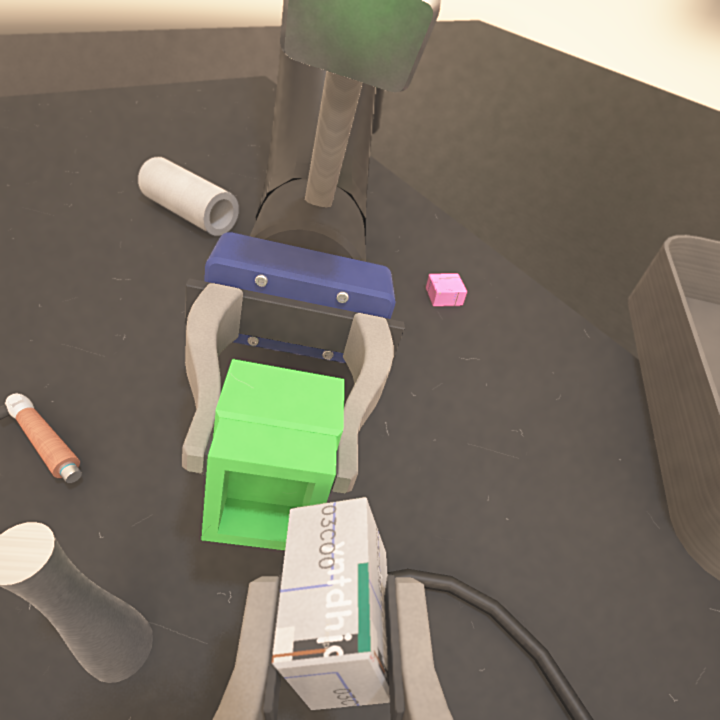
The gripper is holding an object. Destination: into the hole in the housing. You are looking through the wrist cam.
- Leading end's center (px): [340, 529]
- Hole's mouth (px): [264, 509]
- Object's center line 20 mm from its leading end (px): [338, 610]
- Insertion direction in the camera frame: [-0.01, -0.60, 0.80]
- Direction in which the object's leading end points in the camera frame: [-0.01, -0.60, 0.80]
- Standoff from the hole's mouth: 9 mm
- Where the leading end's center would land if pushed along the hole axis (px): [341, 500]
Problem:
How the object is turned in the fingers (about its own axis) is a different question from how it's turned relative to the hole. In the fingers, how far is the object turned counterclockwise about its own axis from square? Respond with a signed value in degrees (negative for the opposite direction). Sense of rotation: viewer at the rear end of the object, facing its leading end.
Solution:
15
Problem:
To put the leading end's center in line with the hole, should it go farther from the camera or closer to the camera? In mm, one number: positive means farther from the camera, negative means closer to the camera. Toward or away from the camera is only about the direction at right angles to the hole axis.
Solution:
7
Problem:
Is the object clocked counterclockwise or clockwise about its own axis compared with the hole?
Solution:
Counterclockwise
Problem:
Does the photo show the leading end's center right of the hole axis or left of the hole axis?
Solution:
Right
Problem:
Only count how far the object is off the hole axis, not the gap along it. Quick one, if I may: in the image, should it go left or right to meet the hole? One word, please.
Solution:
left
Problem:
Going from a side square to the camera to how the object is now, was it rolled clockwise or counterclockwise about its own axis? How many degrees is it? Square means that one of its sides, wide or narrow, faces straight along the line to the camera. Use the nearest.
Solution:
15° counterclockwise
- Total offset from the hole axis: 21 mm
